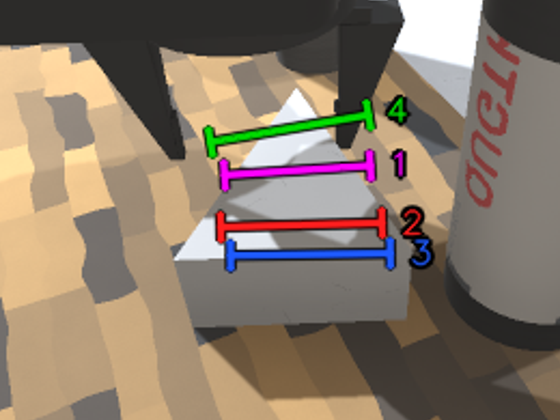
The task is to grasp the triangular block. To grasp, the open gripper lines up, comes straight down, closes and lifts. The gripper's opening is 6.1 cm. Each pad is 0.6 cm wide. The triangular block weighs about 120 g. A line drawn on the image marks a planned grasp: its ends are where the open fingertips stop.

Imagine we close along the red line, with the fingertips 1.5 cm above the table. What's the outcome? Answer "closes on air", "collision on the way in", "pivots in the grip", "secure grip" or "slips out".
secure grip
